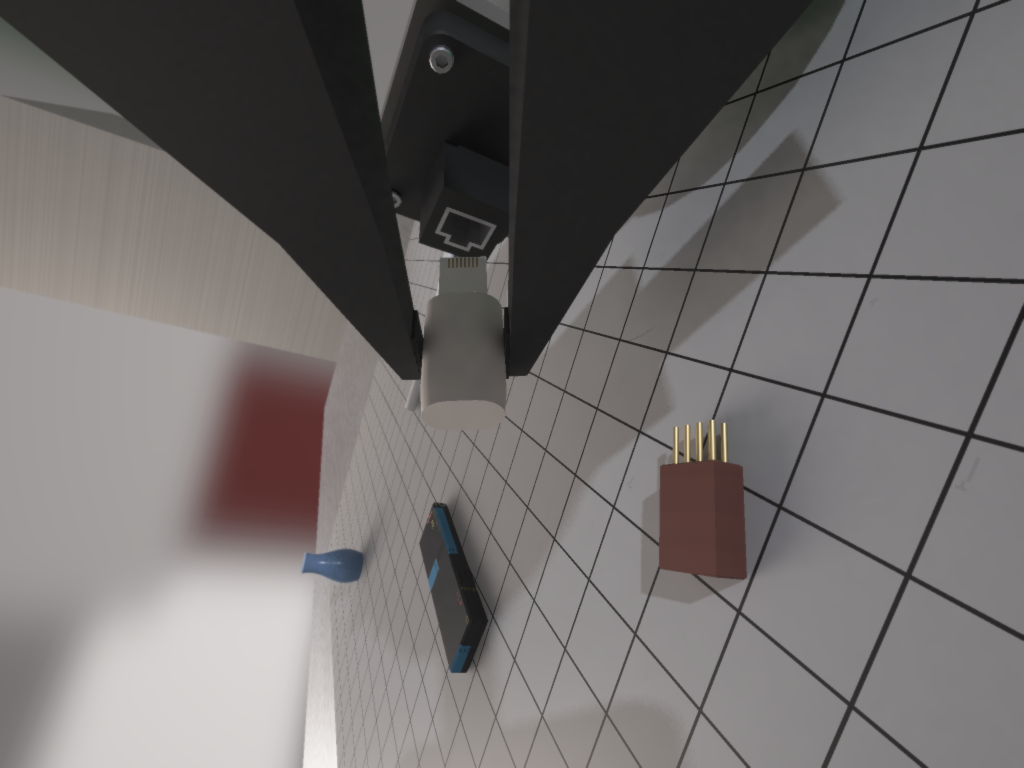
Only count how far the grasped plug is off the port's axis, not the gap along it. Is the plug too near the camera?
No
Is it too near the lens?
No
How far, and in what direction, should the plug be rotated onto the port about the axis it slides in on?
26.2 degrees clockwise
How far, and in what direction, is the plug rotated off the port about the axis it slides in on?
26.2 degrees counterclockwise
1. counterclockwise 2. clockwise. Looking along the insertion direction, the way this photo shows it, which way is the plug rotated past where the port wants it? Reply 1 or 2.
1
